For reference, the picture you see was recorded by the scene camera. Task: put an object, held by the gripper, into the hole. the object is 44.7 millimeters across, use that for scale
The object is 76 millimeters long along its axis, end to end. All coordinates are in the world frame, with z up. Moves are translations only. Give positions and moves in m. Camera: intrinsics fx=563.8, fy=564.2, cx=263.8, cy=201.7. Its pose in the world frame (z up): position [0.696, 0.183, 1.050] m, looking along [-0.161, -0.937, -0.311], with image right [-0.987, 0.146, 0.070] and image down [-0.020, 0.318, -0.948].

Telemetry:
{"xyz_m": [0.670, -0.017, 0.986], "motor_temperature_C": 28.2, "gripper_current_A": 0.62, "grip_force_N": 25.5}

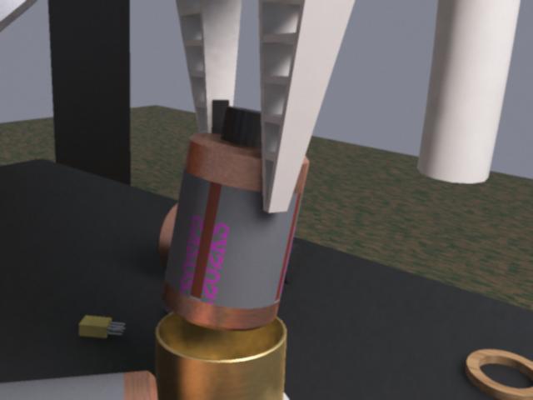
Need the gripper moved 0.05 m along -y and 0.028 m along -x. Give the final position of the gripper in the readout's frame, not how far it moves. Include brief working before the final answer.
Now at [0.670, -0.017, 0.986]
Move by [-0.028, -0.050, 0.000]
x: 0.670 - 0.028 = 0.642
y: -0.017 - 0.050 = -0.067
z: 0.986 + 0.000 = 0.986
Answer: [0.642, -0.067, 0.986]
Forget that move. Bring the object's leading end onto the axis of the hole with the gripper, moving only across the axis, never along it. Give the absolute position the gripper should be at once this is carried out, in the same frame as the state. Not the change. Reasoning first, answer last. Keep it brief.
Now at [0.670, -0.017, 0.986]
Move by [-0.001, 0.002, 0.000]
x: 0.670 - 0.001 = 0.669
y: -0.017 + 0.002 = -0.015
z: 0.986 + 0.000 = 0.986
Answer: [0.669, -0.015, 0.986]
